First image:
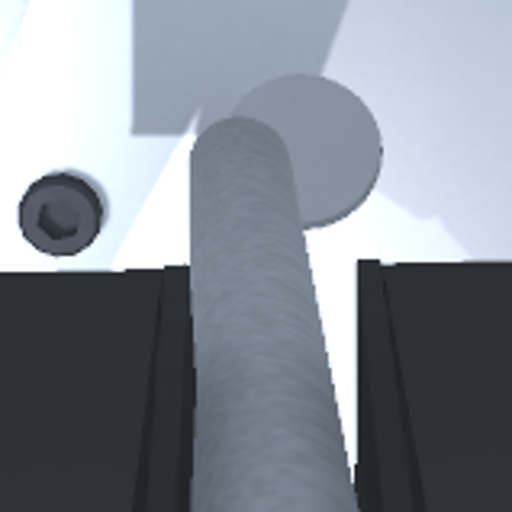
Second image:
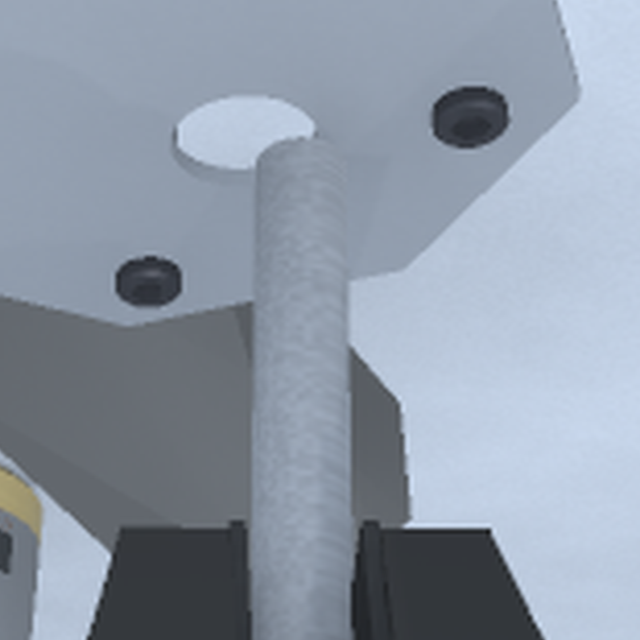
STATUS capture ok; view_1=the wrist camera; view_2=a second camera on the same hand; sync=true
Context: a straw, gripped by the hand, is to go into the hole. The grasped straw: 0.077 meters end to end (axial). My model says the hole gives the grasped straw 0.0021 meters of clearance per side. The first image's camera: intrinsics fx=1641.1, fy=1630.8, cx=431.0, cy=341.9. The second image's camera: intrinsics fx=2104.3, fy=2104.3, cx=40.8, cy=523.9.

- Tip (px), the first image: (239, 165)
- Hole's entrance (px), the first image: (301, 153)
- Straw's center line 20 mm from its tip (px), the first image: (251, 278)
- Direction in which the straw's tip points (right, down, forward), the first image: [-0.14, -0.41, 0.90]
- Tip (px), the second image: (300, 165)
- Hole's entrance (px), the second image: (243, 142)
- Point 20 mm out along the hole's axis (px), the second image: (251, 371)
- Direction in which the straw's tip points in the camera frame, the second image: [0.06, -0.88, 0.48]
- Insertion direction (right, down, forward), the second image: [0.02, -0.89, 0.46]
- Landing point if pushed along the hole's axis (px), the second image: (299, 141)
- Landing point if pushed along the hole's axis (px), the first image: (239, 156)
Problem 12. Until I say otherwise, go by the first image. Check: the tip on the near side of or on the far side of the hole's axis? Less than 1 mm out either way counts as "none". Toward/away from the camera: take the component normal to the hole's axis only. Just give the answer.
none
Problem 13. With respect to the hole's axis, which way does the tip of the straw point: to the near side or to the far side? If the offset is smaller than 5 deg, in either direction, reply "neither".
neither
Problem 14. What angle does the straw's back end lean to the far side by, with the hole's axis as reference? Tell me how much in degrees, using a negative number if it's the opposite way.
1
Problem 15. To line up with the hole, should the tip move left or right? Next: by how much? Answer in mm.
4.1 mm right
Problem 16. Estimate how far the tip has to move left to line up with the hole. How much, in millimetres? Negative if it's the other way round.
-4.1
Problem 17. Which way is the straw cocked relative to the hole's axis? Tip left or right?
Left
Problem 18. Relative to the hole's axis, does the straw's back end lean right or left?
Right
